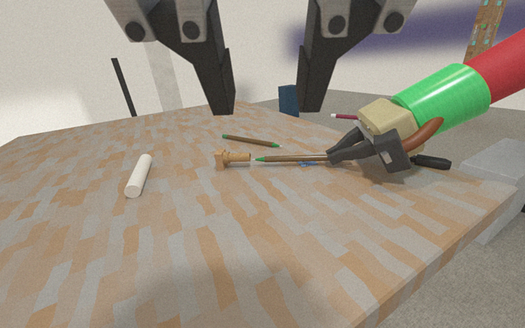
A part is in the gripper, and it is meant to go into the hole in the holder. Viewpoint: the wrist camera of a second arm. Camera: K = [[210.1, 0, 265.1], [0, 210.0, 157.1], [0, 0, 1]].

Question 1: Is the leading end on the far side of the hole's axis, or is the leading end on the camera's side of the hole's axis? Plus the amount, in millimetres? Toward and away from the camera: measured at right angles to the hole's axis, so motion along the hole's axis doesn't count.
Unclear from this view: somewhere between 3.0 mm to the camera's side and 26.0 mm to the far side. A closer look or another angle would help.
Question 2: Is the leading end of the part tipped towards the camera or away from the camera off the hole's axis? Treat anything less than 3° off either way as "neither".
neither
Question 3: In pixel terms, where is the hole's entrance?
[250, 157]
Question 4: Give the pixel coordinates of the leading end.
[251, 159]
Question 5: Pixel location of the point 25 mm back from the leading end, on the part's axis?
[269, 159]
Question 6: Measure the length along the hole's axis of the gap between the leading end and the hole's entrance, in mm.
2.0
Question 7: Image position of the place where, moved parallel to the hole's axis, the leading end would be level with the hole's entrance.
[250, 159]
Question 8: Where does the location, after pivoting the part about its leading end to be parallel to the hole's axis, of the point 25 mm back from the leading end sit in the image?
[269, 159]
